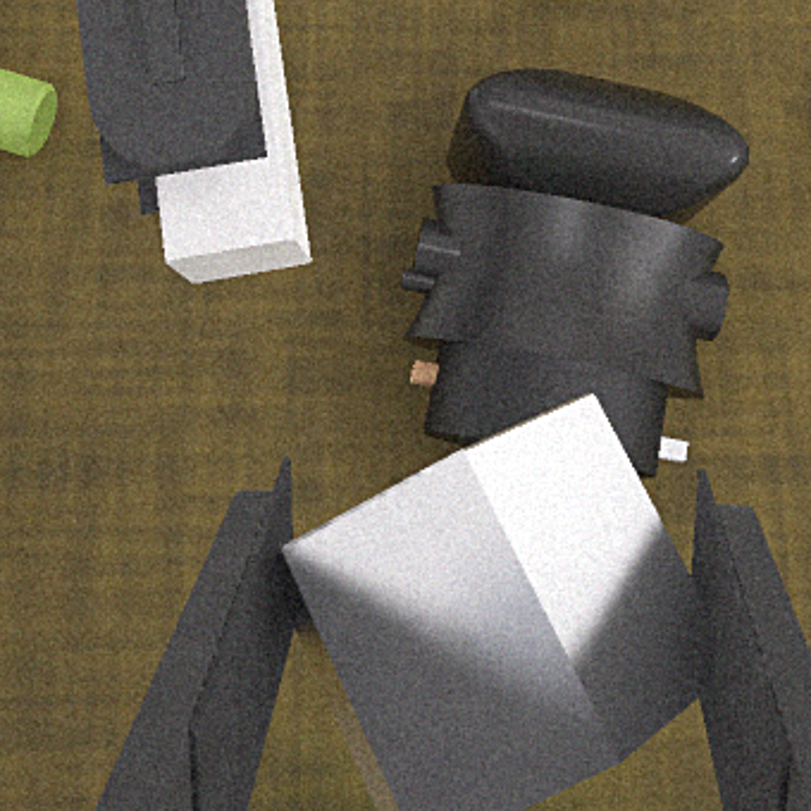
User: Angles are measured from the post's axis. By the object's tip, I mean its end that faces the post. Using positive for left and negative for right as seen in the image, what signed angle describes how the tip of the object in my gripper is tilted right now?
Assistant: 17°
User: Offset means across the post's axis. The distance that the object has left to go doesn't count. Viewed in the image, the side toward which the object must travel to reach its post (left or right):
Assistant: Left
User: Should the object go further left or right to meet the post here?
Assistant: left
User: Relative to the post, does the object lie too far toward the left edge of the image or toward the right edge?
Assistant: It lies too far toward the right edge.
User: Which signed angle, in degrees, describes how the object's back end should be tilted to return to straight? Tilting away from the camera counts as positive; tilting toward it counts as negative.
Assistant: +2°
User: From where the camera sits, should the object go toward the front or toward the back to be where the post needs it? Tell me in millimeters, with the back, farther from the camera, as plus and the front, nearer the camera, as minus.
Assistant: +21.3 mm
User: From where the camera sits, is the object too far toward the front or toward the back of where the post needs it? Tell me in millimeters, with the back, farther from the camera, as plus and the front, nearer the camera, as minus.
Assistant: -21.3 mm
